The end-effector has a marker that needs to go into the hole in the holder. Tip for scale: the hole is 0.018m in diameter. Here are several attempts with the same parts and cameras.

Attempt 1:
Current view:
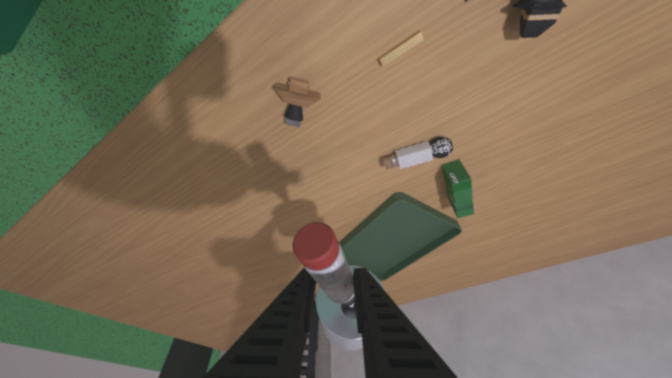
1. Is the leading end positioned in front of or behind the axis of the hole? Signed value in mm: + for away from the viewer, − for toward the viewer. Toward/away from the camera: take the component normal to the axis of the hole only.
-1
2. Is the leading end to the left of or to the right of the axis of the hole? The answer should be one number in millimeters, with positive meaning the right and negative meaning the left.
-1
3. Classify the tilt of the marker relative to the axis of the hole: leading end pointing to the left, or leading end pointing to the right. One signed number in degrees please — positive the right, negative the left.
9.8
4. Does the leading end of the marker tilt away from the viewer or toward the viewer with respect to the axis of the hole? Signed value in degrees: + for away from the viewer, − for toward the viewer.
3.5
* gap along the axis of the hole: 2 mm

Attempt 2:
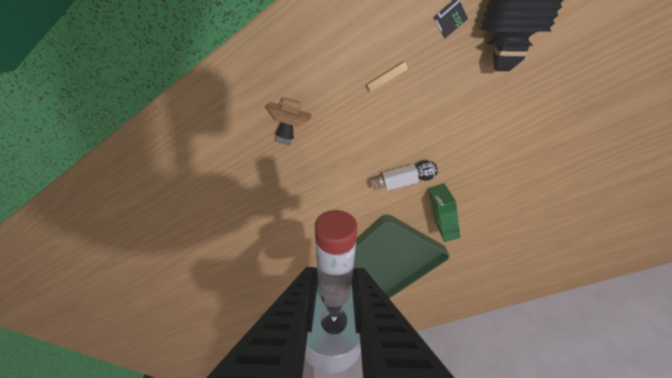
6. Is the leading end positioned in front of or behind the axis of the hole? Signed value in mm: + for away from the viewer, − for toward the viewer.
0
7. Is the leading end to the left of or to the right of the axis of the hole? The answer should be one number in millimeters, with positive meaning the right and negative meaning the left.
0
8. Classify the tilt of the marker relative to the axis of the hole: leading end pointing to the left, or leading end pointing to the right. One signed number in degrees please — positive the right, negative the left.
0.0
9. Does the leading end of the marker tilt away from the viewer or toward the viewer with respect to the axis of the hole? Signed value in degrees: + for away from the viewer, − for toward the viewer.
0.0
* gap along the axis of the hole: 1 mm
